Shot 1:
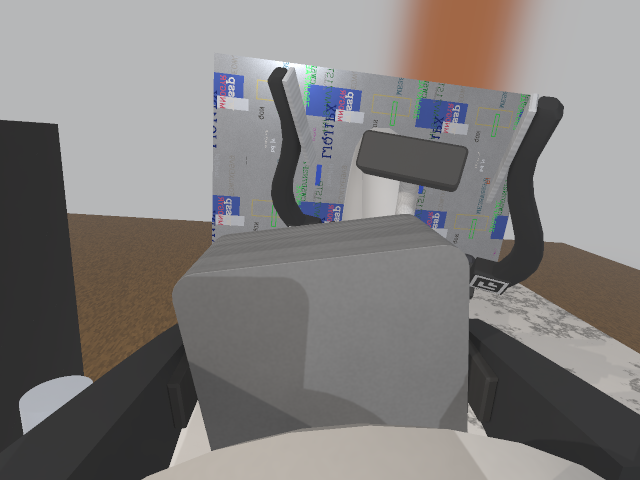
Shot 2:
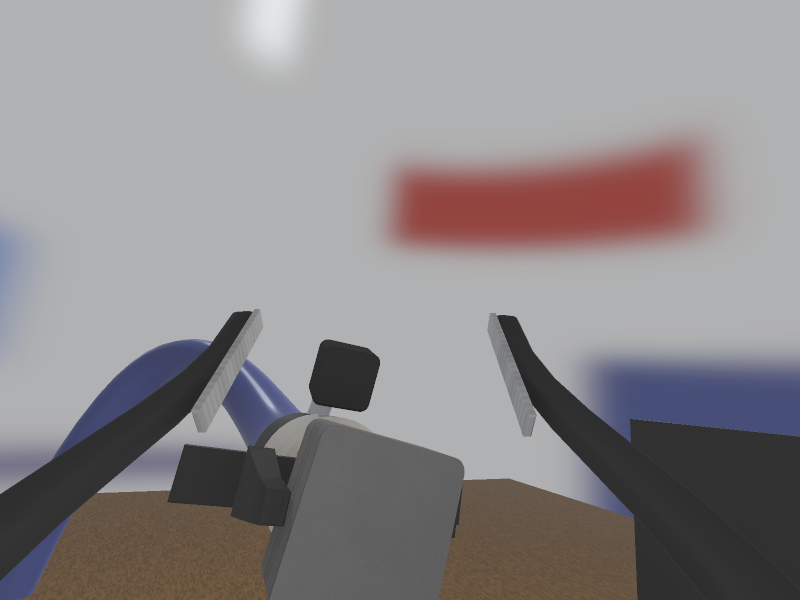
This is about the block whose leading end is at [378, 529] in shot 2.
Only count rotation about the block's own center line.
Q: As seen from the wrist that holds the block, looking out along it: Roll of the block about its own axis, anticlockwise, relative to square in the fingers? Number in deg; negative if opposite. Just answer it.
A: +6
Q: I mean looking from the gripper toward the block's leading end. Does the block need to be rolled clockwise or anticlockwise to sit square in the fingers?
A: clockwise
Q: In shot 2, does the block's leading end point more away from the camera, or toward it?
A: toward
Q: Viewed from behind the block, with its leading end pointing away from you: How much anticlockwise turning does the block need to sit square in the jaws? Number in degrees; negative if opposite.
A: -6
